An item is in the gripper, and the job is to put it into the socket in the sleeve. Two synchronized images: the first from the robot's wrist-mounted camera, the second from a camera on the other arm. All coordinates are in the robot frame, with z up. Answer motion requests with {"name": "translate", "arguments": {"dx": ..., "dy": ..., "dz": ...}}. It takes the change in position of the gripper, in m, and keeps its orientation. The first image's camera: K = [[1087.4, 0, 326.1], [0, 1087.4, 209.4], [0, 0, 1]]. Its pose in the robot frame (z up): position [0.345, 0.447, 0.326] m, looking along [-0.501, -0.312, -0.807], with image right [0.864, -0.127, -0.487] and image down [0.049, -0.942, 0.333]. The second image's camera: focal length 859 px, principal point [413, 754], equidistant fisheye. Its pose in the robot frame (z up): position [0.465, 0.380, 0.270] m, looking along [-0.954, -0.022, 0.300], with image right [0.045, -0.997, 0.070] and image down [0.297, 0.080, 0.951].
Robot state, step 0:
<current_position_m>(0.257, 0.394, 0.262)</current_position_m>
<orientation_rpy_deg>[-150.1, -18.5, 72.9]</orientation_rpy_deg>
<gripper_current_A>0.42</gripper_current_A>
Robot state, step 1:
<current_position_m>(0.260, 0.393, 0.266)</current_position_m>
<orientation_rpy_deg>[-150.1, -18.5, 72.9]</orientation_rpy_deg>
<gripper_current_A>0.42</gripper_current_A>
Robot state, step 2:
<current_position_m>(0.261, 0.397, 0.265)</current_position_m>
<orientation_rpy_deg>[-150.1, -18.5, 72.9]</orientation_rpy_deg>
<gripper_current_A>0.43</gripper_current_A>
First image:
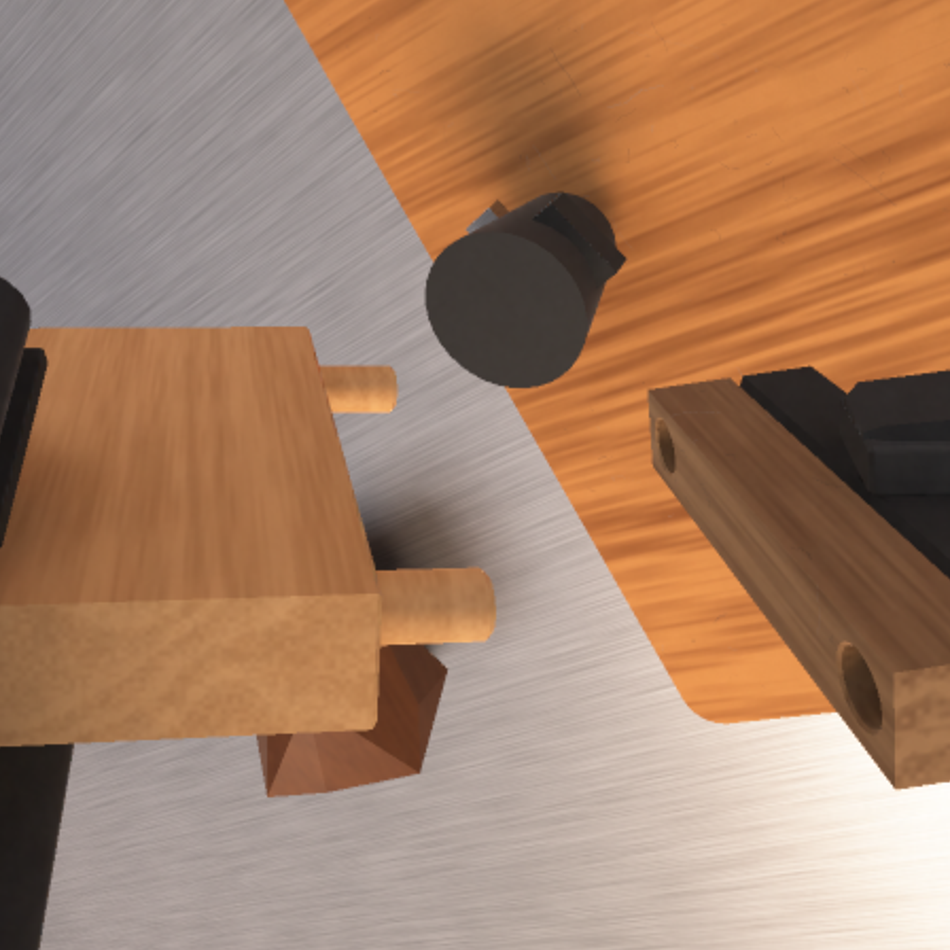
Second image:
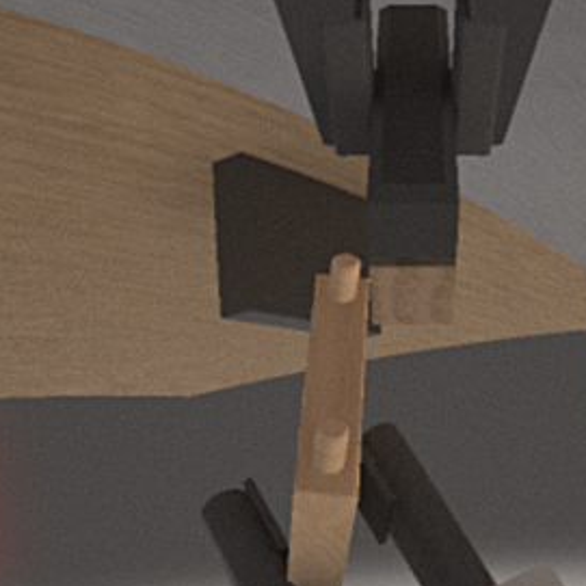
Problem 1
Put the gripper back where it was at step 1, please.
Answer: {"name": "translate", "arguments": {"dx": -0.001, "dy": -0.004, "dz": 0.001}}
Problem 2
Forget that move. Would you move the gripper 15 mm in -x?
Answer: {"name": "translate", "arguments": {"dx": -0.015, "dy": 0.000, "dz": 0.000}}
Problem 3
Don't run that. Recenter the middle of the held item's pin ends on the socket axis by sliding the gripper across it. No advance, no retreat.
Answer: {"name": "translate", "arguments": {"dx": 0.000, "dy": -0.014, "dz": 0.000}}
